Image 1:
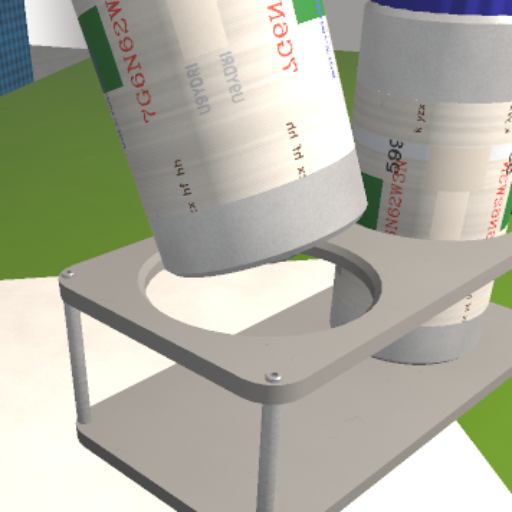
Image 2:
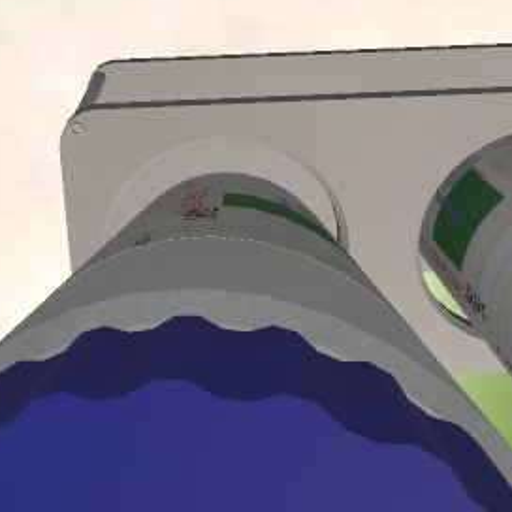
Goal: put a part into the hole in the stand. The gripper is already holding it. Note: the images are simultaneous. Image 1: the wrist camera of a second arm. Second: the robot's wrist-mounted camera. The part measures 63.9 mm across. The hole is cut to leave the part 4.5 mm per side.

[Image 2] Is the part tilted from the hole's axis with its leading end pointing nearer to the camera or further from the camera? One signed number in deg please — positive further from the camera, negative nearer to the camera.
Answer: 21
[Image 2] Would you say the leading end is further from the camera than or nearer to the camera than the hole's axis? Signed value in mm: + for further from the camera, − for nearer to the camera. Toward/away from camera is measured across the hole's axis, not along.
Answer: 2
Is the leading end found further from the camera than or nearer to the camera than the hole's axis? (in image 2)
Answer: further
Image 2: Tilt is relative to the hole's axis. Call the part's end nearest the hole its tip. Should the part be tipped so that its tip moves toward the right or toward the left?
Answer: Its tip should move toward the left.
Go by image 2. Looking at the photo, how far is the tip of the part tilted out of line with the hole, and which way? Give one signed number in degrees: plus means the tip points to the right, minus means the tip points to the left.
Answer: 3°
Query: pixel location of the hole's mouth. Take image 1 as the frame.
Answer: (259, 277)
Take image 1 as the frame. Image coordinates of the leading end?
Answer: (265, 239)
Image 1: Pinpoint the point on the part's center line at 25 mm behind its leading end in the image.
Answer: (241, 157)
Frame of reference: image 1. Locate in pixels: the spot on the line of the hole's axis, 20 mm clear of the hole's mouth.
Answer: (262, 215)
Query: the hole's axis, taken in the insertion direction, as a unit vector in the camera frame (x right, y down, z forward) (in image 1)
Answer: [-0.01, 0.81, 0.59]
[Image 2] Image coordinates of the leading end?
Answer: (228, 283)
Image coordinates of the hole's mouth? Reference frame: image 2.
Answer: (225, 253)
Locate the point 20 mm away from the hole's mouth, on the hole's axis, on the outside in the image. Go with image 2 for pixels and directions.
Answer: (231, 293)
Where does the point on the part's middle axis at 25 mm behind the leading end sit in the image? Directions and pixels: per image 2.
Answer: (226, 311)
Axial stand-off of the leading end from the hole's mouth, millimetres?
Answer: 13 mm
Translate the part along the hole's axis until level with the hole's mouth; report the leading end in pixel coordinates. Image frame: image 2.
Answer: (224, 258)
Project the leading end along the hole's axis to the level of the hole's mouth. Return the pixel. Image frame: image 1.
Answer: (262, 278)
